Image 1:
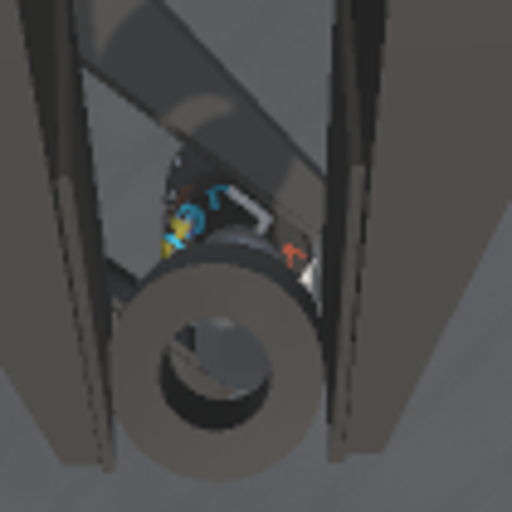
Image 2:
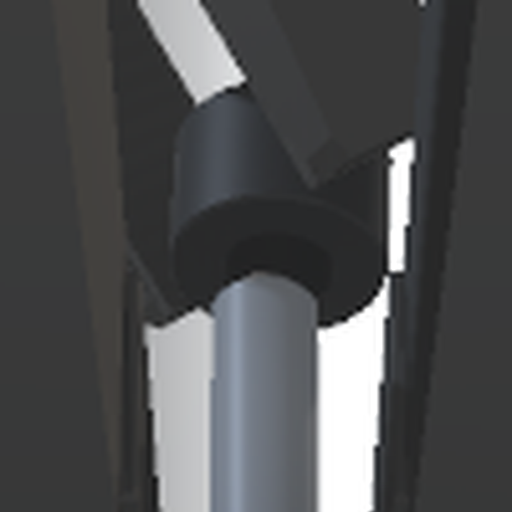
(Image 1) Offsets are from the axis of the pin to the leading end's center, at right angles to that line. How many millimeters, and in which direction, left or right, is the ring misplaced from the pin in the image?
2.0 mm, left
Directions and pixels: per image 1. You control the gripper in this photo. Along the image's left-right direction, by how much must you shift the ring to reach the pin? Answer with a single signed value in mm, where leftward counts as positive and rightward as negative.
-2.0 mm
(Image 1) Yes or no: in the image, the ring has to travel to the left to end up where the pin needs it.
No
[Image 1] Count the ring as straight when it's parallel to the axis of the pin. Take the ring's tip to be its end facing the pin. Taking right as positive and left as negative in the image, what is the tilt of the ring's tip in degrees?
4°
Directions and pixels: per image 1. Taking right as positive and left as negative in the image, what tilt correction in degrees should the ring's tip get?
-4°
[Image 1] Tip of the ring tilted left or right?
Right
